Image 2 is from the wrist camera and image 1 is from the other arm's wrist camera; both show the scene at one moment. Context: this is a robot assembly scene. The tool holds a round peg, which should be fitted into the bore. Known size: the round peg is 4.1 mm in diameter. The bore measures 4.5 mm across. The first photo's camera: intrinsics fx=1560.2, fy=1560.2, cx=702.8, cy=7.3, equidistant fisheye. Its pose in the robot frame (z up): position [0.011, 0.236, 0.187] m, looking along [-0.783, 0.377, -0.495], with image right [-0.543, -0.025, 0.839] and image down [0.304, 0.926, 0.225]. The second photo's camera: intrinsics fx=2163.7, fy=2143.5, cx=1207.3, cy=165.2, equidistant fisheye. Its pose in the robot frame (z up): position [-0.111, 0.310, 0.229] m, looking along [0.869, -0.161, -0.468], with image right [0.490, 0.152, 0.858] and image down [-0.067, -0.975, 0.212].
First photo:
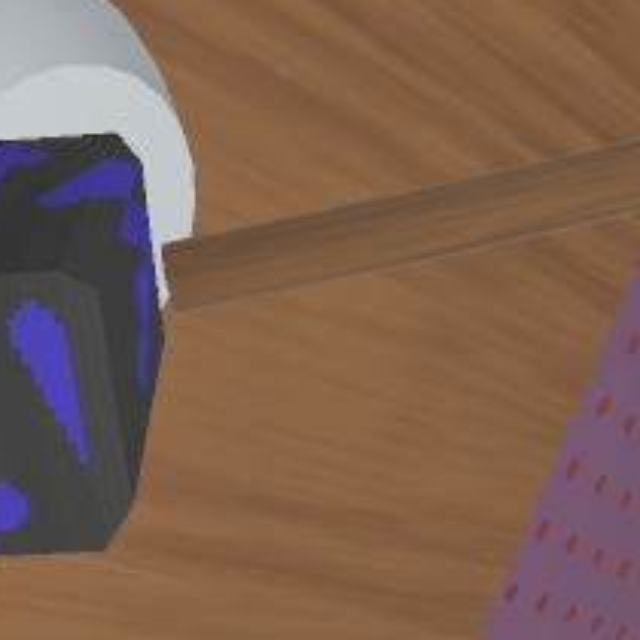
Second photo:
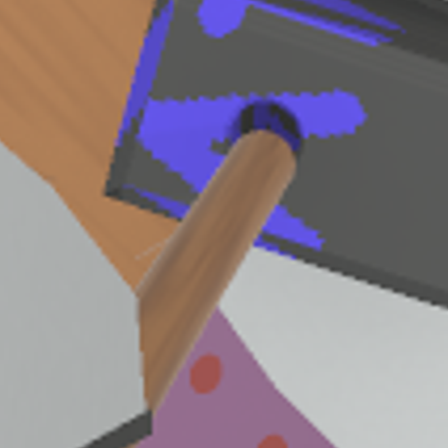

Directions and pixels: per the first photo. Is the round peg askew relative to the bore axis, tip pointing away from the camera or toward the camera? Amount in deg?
away, 4°

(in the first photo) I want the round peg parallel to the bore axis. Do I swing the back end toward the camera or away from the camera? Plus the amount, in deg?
away, 4°

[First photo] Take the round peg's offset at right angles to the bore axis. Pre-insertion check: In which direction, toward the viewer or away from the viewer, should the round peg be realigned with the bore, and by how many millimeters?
Away from the viewer, 0.9 mm

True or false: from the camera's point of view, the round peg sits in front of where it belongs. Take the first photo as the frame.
True

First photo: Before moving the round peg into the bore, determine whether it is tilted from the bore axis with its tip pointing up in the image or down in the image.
down

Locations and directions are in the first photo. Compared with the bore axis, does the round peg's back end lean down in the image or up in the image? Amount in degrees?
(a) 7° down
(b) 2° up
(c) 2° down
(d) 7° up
d
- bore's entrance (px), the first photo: (141, 292)
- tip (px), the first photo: (171, 278)
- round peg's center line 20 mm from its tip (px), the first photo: (513, 204)
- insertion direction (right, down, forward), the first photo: [-0.97, 0.07, -0.24]
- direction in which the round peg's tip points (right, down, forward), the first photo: [-0.96, 0.21, -0.19]
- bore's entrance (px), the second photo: (263, 138)
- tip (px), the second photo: (262, 162)
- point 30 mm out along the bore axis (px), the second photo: (140, 252)
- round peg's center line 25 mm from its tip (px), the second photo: (157, 328)
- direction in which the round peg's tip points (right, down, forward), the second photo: [-0.19, -0.33, 0.92]
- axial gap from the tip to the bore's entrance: 2.0 mm
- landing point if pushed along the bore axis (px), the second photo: (269, 156)
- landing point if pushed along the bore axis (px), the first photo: (137, 280)
